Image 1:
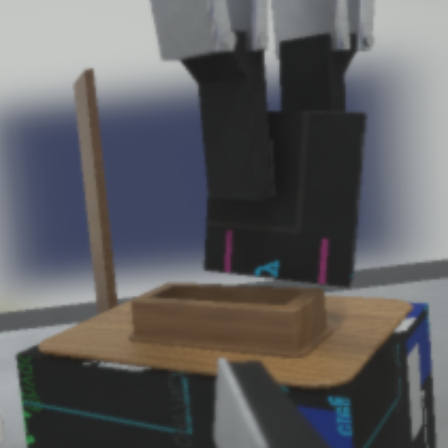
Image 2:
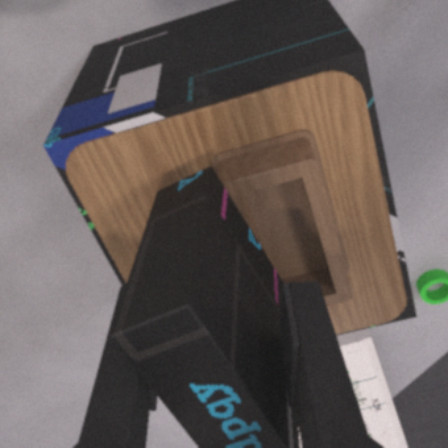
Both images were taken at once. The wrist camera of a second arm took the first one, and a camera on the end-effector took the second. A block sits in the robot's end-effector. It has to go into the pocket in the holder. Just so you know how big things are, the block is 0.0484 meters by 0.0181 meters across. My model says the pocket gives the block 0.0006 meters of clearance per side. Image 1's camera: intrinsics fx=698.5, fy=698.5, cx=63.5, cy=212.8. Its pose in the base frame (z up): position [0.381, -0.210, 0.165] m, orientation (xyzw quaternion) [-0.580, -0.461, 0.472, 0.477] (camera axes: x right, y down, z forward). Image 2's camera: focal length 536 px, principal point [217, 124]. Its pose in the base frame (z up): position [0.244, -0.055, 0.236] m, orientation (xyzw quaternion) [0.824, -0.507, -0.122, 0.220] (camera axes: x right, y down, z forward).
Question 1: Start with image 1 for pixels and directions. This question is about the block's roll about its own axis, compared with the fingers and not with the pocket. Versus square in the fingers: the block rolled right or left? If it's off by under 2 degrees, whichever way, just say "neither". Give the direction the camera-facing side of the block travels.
right
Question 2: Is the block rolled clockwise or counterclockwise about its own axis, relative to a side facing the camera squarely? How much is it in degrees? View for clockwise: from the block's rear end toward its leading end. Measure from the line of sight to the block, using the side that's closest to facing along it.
8 degrees clockwise
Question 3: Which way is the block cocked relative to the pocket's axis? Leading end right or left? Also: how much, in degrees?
8 degrees left
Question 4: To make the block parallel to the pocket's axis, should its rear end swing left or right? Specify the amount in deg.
8 degrees left
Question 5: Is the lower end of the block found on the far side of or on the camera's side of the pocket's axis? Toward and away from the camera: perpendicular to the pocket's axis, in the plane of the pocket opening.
far side
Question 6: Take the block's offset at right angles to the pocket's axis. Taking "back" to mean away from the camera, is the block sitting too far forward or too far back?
too far back
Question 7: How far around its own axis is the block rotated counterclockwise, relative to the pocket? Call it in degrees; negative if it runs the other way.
12
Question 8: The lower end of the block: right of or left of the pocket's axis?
right
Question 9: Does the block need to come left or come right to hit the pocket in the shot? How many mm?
Left, 18.6 mm
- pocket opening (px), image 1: [224, 294]
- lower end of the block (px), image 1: [277, 274]
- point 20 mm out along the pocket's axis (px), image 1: [219, 237]
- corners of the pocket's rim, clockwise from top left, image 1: [147, 297], [174, 285], [305, 291], [284, 305]
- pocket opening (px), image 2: [290, 247]
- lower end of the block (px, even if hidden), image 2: [224, 240]
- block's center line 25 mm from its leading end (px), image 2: [219, 297]
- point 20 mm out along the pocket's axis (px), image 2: [301, 295]
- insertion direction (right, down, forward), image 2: [-0.02, -0.49, 0.87]
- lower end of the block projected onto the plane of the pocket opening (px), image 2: [224, 232]
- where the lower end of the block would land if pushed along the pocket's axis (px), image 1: [278, 284]
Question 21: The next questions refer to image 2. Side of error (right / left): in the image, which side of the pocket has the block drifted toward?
Left
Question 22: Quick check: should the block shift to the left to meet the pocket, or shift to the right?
It should shift to the right.
